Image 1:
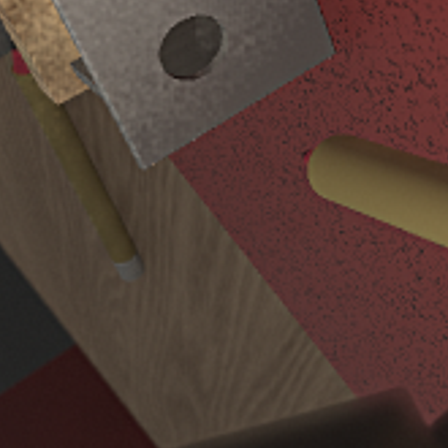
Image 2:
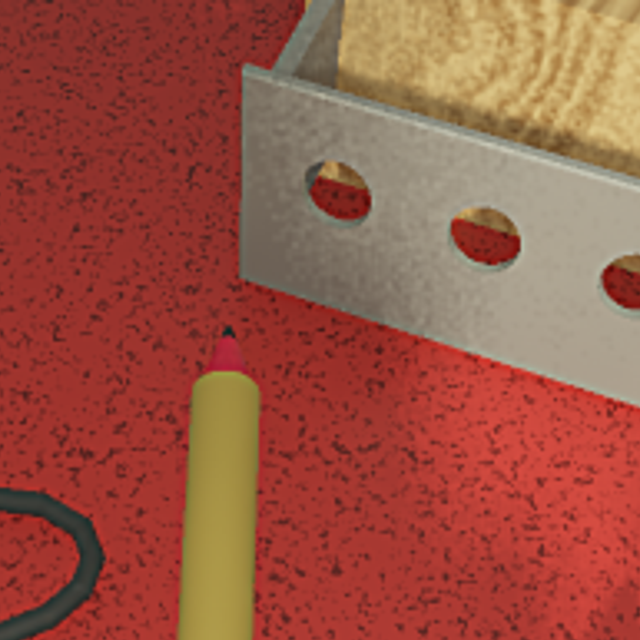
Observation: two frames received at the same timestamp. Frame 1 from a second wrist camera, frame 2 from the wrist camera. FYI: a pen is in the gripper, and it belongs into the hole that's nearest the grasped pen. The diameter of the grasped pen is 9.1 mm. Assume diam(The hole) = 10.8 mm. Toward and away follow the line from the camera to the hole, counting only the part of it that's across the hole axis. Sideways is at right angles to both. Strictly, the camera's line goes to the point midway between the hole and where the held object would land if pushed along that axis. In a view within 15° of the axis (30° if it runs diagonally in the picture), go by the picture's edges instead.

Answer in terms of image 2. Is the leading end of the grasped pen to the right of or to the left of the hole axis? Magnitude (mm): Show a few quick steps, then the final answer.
Leading end at x=228, y=327, hole at x=336, y=195
Gap along the axis ≈ 29.5 mm
Pushed straight in, it lands at x=307, y=181
Its miss has a component of 31.9 px to the left
Scale that way ≈ 7.04 px/mm
Offset = 31.9 / 7.04 = 4.5 mm
Final answer: 4.5 mm left

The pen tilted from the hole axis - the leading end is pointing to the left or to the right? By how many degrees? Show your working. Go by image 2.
Leading end at x=228, y=327
30 mm back along its center line: x=220, y=512
If it were straight, that would be at x=137, y=497
The difference has a component of 80.3 px to the right
At about 8.02 px/mm, that's 80.3 / 8.02 = 10.0 mm
Its back end leans asin(10.0 / 30) = 19° that way, so its leading end points to the left
Final answer: 19° left
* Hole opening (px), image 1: x=194, y=48
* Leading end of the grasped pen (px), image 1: x=305, y=154
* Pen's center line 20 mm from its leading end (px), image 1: x=368, y=177
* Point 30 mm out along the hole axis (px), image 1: x=302, y=129
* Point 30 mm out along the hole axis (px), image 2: x=258, y=344
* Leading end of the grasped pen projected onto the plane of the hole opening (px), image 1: x=199, y=73

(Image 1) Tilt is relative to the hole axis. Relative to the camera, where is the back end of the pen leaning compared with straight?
Toward the camera

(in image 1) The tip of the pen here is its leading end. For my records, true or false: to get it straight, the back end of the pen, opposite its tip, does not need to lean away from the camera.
False

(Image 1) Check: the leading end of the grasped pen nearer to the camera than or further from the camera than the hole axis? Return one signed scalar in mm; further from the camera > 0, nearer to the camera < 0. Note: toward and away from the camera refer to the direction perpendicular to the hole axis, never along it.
+3.9

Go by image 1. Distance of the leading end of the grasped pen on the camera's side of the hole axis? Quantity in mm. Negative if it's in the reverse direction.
-3.9
